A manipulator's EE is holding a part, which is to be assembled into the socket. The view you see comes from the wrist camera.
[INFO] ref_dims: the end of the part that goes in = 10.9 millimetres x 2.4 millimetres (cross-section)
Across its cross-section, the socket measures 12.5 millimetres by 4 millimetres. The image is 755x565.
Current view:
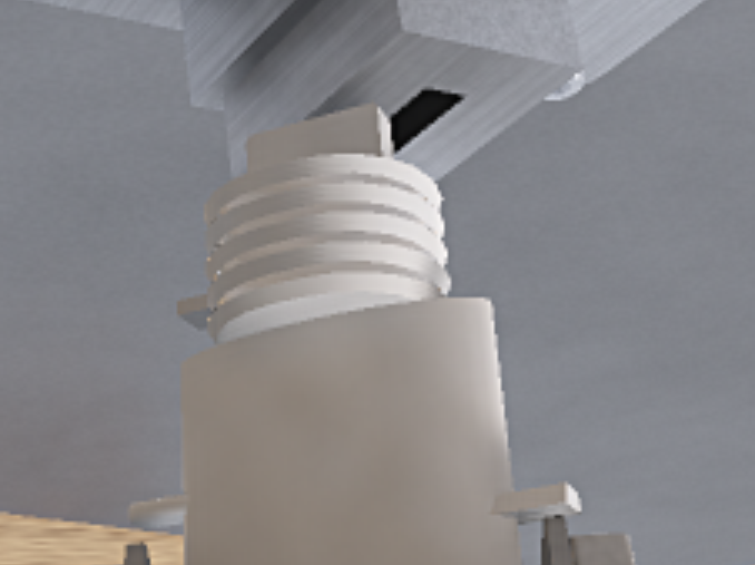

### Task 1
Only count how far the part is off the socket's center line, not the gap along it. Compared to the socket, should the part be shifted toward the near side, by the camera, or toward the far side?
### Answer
Toward the far side, 5 mm.
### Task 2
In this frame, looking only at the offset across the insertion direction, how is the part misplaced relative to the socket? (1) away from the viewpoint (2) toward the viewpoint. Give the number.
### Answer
2
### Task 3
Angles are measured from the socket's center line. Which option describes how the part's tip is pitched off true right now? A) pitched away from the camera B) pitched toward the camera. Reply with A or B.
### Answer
A
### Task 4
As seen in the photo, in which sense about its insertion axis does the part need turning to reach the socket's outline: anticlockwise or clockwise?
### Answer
anticlockwise
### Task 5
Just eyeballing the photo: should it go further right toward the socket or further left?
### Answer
It should go further right.
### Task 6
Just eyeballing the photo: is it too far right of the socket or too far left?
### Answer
It's too far left.
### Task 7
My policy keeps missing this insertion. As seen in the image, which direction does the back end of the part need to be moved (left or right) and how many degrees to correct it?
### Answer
Right, 4 degrees
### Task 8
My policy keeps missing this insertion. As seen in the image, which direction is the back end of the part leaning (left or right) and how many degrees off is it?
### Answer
Left, 4 degrees
